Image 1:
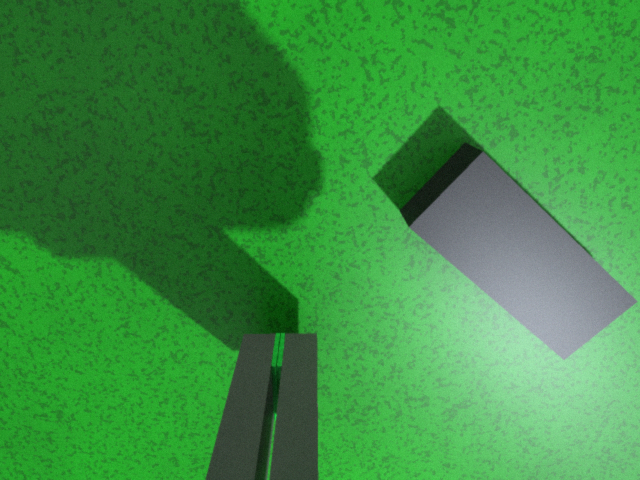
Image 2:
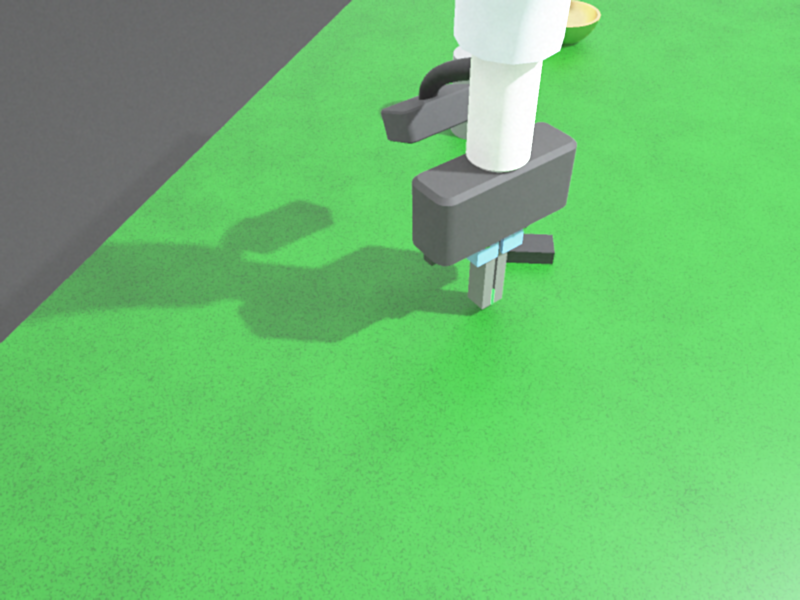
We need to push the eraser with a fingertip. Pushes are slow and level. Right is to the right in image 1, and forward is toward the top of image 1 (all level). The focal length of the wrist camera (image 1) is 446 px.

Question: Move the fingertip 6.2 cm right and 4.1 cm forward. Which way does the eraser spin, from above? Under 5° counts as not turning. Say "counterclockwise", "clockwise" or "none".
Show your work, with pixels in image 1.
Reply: The push goes from [281, 358] to [528, 220].
In image 1, it goes mostly right.
The center of mass is at [516, 255]. Projected to the push's height, it's at [519, 258].
The push's line passes above the center of mass.
Pushing right, above the center of mass, turns it clockwise.
Answer: clockwise
